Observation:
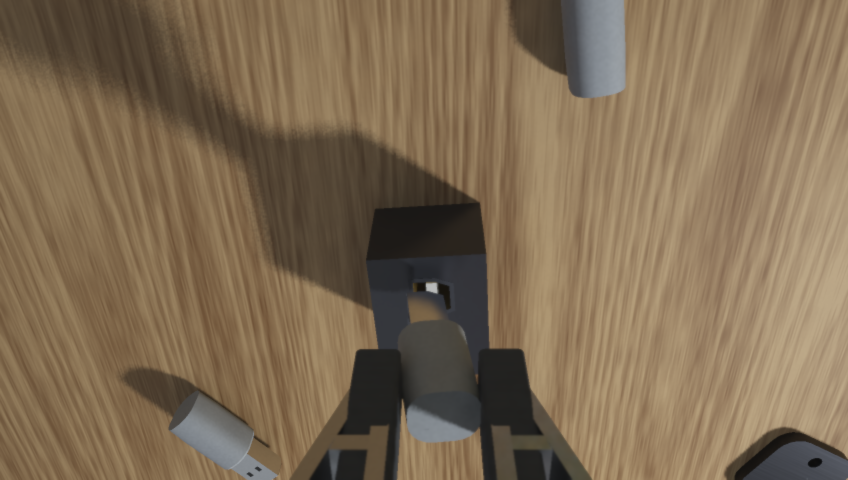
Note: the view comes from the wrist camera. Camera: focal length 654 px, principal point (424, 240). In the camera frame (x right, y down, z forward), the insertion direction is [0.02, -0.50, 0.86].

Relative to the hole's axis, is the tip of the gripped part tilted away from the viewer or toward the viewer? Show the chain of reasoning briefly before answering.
If it were straight, the gripped part would be seen about 36° from end-on
It's seen about 33° from end-on
Its back end leans 36 - 33 = 3° toward the viewer, so its tip points away from the viewer
Final answer: away
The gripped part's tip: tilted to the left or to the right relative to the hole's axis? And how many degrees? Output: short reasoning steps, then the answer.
Tip at (425, 307)
30 mm back along its center line: (442, 408)
If it were straight, that would be at (422, 417)
The difference has a component of 20.5 px to the right
At about 6.17 px/mm, that's 20.5 / 6.17 = 3.3 mm
Its back end leans asin(3.3 / 30) = 6° that way, so its tip points to the left
Final answer: 6° left
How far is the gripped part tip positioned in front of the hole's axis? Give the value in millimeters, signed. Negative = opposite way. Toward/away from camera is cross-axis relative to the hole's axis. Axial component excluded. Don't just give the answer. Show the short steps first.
Tip at (425, 307), hole at (432, 298)
Gap along the axis ≈ 5.1 mm
Pushed straight in, it lands at (425, 293)
Its miss has a component of 4.8 px toward the viewer
Scale that way ≈ 3.92 px/mm
Offset = 4.8 / 3.92 = 1.2 mm
Final answer: 1.2
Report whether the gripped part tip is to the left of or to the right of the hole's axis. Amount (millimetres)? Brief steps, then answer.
Tip at (425, 307), hole at (432, 298)
Gap along the axis ≈ 5.1 mm
Pushed straight in, it lands at (425, 293)
Its miss has a component of 6.8 px to the left
Scale that way ≈ 4.78 px/mm
Offset = 6.8 / 4.78 = 1.4 mm
Final answer: 1.4 mm left
